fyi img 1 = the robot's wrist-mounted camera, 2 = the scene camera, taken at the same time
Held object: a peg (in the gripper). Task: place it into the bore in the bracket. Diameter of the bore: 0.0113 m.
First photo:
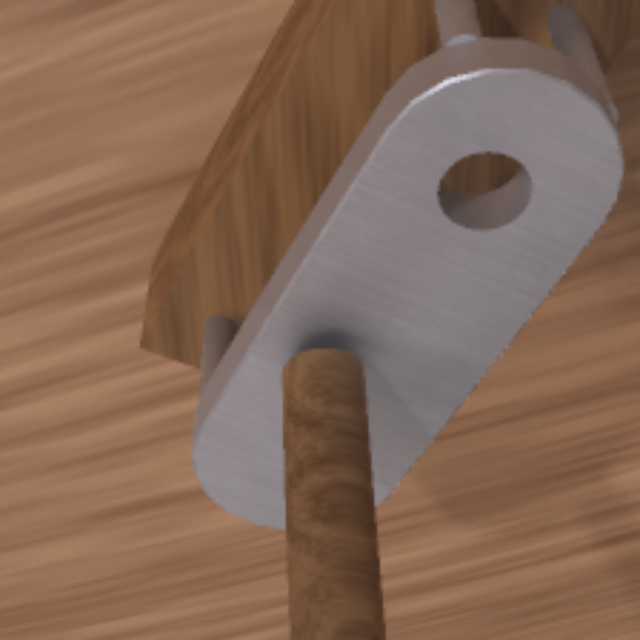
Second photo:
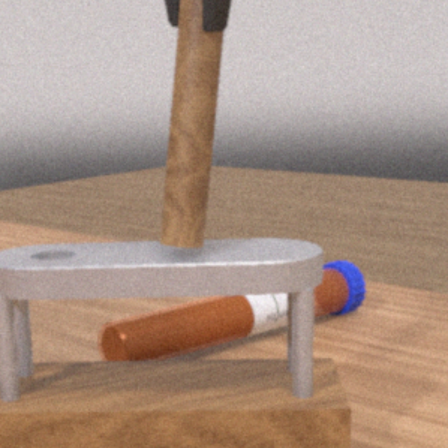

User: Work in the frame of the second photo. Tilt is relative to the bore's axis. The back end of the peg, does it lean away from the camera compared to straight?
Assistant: Yes
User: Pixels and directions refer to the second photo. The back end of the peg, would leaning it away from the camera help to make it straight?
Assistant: No
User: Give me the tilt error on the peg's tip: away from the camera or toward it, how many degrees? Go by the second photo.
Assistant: Toward the camera, 4°
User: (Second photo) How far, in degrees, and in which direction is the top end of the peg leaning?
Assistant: 7° to the right
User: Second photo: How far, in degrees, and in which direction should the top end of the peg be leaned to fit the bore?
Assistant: 7° to the left
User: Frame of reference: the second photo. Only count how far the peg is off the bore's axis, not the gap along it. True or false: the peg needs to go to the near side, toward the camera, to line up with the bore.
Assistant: False
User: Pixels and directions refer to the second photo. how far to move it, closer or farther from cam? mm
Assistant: farther, 9 mm
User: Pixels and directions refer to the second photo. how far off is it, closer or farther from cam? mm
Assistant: closer, 9 mm
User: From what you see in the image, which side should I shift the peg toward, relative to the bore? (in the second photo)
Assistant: The left
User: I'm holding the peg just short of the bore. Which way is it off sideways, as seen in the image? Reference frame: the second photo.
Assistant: Right.
